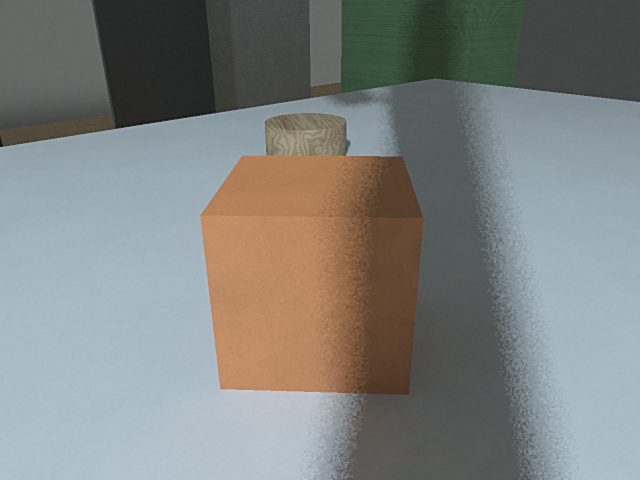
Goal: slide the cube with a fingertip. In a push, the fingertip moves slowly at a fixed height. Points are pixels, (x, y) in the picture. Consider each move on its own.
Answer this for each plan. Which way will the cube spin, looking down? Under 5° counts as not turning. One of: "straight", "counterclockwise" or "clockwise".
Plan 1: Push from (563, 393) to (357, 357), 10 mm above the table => clockwise
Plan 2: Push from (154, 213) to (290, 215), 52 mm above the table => counterclockwise
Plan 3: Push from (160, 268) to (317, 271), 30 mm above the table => counterclockwise
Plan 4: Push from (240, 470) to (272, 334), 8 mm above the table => clockwise
